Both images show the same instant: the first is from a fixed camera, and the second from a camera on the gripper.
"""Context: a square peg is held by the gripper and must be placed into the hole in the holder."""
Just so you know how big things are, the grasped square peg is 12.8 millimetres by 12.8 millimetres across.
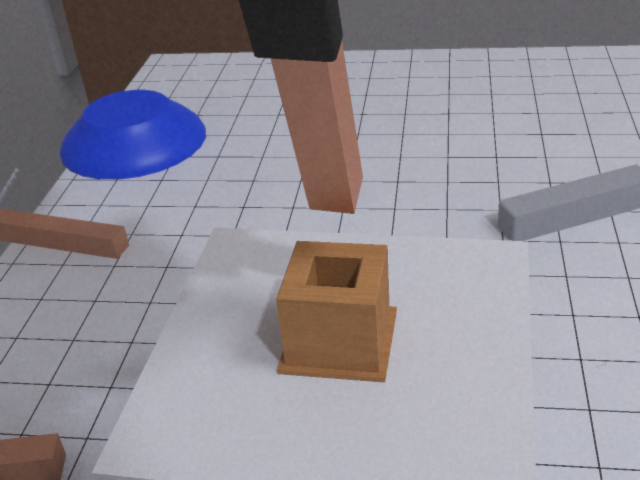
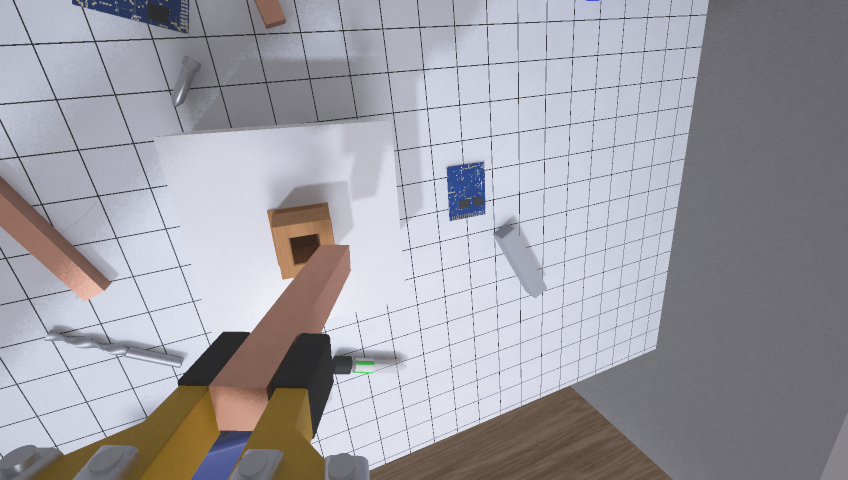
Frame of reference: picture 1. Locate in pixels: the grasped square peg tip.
(336, 193)

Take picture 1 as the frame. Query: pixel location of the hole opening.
(333, 270)

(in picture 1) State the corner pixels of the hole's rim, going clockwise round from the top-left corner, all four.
(314, 254), (361, 256), (354, 286), (305, 283)

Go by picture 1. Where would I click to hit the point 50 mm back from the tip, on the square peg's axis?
(310, 66)

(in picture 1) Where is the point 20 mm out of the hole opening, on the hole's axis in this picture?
(328, 210)

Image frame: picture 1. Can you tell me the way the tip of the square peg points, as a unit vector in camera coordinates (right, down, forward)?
[0.14, 0.53, 0.83]

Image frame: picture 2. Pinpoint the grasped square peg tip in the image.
(336, 257)

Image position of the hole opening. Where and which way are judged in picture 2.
(306, 249)

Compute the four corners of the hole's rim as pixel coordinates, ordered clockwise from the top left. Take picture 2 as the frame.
(289, 238), (318, 233), (323, 259), (294, 264)

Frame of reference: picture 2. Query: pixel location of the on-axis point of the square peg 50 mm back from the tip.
(298, 317)

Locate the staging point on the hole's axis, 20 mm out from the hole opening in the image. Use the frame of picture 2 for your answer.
(310, 263)

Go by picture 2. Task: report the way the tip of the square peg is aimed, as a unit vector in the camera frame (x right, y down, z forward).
[0.01, -0.34, 0.94]

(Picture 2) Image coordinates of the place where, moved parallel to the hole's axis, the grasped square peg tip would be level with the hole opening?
(330, 245)

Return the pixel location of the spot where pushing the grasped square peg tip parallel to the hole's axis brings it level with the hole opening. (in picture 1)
(340, 246)

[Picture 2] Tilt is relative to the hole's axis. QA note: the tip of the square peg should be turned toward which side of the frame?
Left

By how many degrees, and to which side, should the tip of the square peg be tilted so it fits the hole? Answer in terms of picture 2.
21.9° to the left

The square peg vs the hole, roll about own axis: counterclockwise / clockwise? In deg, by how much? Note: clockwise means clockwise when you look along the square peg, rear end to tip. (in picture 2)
clockwise, 4.3 deg

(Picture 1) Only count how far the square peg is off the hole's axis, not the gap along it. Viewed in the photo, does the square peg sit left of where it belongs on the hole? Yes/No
No

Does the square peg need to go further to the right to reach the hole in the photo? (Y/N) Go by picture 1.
N

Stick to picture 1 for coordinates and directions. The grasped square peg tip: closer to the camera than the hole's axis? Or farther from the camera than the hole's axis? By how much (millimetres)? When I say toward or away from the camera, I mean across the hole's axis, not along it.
farther, 11.2 mm

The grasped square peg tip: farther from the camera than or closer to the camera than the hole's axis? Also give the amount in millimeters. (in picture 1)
farther, 11.2 mm
